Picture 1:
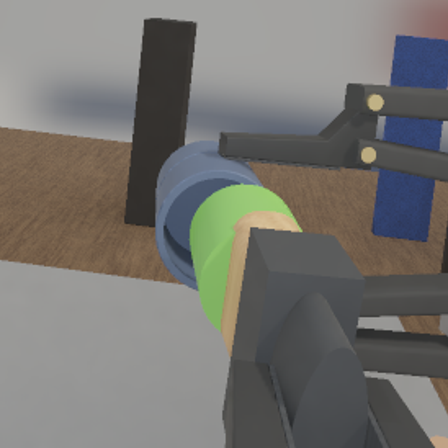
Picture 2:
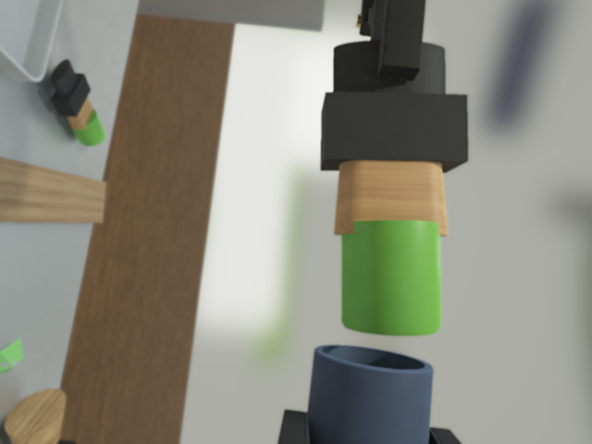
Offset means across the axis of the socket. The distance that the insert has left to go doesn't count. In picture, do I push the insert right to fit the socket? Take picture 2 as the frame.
No
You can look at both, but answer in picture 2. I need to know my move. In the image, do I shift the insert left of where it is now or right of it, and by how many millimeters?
Left of it, 3.9 mm
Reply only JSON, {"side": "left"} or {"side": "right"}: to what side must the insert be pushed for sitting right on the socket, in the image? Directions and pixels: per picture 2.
{"side": "left"}
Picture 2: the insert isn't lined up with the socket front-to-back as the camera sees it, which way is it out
forward, toward the camera
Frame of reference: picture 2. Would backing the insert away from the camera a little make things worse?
No
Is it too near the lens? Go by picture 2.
Yes
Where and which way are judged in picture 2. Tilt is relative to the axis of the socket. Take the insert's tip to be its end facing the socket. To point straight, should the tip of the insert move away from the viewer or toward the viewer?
toward
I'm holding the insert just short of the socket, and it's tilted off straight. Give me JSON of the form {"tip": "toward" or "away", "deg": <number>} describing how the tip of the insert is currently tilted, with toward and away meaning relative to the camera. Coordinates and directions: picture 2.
{"tip": "away", "deg": 4}
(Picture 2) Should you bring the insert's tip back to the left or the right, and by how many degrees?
The left, 5°
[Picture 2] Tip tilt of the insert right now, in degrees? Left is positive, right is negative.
-5°
